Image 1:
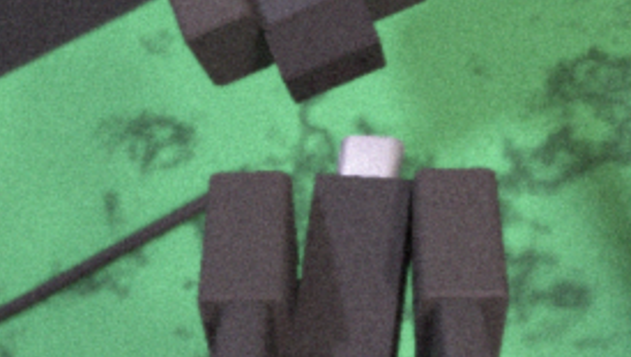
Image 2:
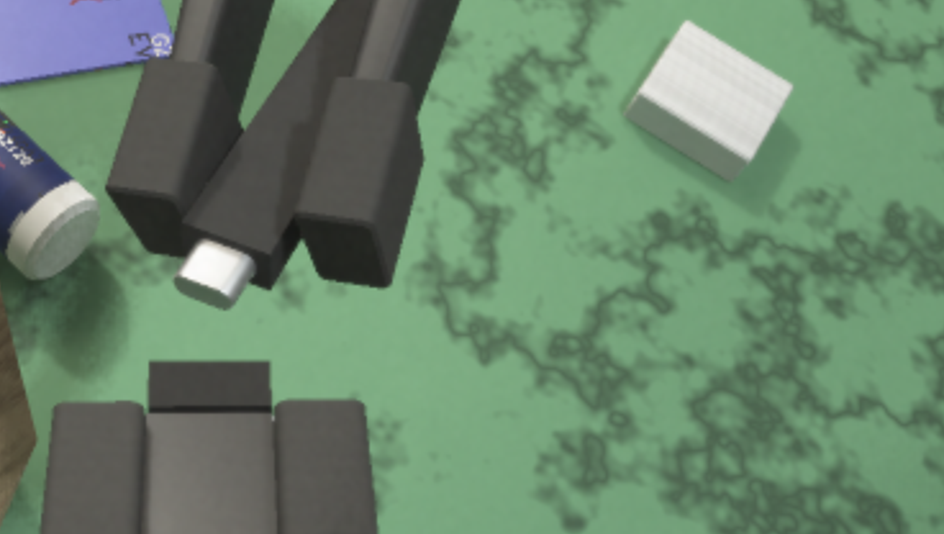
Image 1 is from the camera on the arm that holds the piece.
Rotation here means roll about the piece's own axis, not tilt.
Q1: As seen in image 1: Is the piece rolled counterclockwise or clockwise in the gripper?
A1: counterclockwise
